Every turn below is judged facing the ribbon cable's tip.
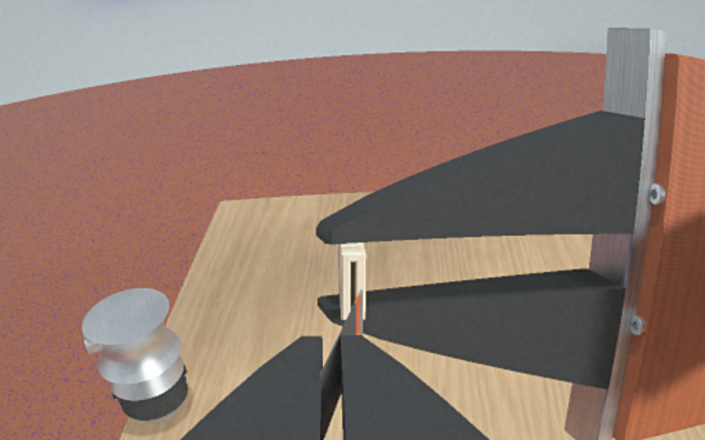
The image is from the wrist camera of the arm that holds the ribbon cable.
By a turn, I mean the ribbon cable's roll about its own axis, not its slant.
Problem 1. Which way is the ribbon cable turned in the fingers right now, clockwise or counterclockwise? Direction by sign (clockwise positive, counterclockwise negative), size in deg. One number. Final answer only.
0
